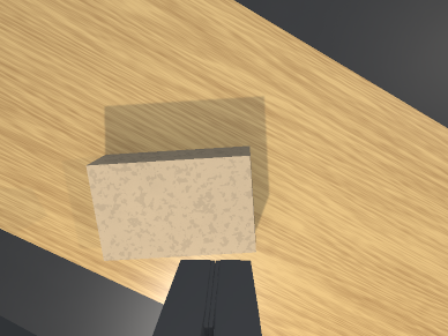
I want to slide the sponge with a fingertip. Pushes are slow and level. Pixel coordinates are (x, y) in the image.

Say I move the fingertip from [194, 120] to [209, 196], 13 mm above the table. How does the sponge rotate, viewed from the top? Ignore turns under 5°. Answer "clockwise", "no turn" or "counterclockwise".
clockwise
